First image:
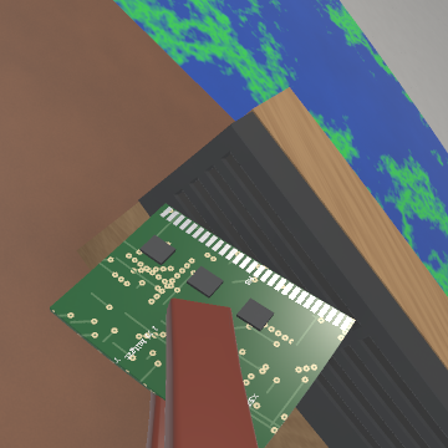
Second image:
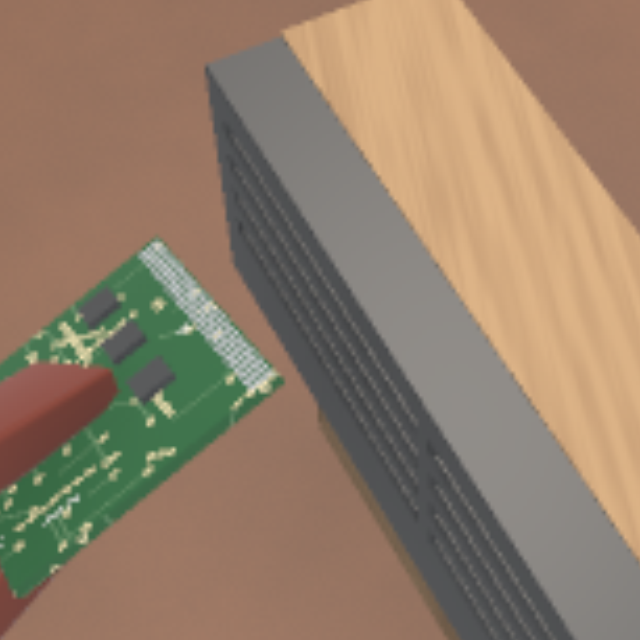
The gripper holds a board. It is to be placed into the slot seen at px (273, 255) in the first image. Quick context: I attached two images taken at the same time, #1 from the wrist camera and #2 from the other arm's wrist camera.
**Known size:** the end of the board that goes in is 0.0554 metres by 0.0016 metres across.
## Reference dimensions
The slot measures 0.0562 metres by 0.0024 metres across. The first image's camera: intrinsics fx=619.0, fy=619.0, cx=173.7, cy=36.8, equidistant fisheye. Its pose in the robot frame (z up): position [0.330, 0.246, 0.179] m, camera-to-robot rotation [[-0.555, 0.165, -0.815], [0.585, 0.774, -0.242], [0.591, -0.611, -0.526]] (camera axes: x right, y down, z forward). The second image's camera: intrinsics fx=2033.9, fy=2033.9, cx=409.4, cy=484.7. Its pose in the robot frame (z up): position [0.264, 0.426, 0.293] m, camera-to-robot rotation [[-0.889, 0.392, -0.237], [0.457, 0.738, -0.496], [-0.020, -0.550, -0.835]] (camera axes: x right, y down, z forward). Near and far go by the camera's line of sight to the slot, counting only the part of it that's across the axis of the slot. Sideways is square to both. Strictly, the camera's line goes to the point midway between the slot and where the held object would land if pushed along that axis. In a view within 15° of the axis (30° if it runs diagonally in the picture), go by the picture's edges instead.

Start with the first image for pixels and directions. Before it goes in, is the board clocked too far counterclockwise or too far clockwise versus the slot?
counterclockwise
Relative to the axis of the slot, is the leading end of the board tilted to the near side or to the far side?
near side
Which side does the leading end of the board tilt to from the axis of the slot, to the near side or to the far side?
near side
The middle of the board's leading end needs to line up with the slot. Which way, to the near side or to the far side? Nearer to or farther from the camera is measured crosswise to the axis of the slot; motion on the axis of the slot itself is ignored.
far side
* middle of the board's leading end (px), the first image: (255, 262)
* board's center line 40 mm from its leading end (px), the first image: (146, 382)
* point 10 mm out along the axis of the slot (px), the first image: (256, 273)
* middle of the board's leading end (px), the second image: (216, 302)
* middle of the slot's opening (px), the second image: (318, 302)
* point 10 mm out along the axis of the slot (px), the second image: (249, 331)
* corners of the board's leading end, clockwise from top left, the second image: (159, 236), (276, 370), (283, 380), (165, 245)
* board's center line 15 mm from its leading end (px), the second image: (127, 375)
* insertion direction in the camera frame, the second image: [0.89, -0.39, 0.24]
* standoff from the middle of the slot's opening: 13.0 mm
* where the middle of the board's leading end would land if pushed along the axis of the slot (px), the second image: (306, 265)
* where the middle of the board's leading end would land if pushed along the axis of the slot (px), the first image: (278, 238)
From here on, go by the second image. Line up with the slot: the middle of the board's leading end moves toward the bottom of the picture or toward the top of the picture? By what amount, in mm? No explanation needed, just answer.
down, 5.1 mm
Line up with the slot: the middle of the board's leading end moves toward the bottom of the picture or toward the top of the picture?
down
